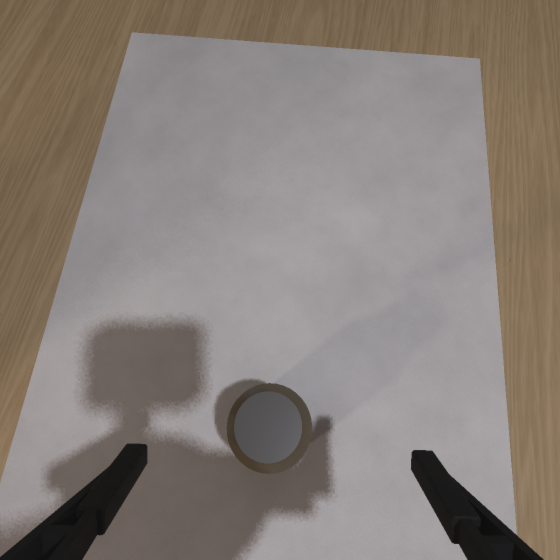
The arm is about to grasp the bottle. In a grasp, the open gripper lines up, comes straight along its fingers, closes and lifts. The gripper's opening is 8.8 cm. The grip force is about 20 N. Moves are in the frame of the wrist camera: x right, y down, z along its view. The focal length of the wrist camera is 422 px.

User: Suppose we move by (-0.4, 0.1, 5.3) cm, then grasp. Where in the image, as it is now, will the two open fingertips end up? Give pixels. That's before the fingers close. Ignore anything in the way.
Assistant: (175, 408) and (367, 412)

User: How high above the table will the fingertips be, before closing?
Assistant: 6.1 cm

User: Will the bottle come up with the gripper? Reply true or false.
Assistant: true
